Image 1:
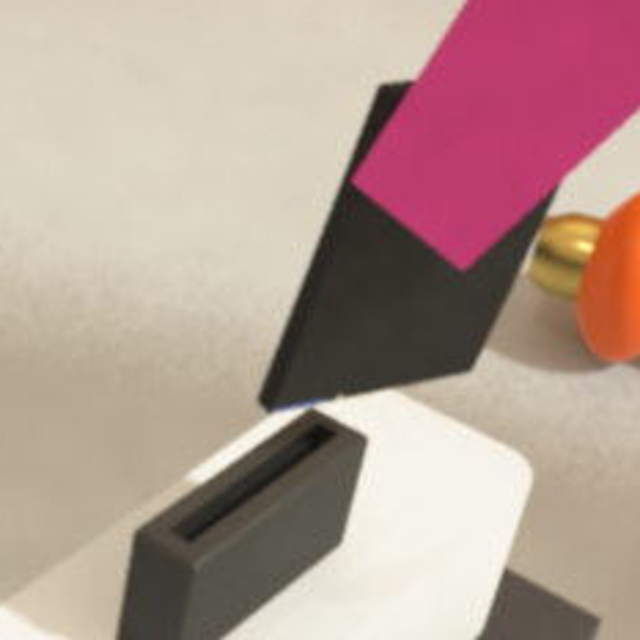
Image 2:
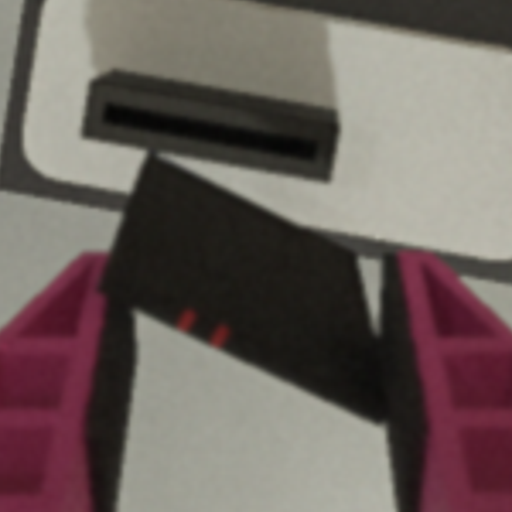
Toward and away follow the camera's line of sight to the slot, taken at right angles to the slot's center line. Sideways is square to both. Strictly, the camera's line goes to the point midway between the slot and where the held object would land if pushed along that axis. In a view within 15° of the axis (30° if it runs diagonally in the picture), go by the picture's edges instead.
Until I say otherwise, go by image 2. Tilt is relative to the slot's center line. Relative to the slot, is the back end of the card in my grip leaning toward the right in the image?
Yes
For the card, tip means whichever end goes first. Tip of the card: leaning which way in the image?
Left
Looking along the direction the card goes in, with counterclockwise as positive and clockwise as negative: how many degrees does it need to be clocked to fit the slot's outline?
18°
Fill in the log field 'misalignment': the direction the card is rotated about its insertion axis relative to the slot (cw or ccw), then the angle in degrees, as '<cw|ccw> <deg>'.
cw 18
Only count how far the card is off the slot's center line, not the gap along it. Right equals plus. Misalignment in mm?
5.1 mm
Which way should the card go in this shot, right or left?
It should go left.
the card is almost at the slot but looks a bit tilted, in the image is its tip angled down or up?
its tip is angled up.
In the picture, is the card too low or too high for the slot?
It's too low in the picture.
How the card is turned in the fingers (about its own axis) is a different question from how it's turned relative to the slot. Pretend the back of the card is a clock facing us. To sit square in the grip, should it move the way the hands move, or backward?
It should move backward, 27°.
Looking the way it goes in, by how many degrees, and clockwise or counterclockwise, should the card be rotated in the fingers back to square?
It should be rotated 27° counterclockwise back to square.
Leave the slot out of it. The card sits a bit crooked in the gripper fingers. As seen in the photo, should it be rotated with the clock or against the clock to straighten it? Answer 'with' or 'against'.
against
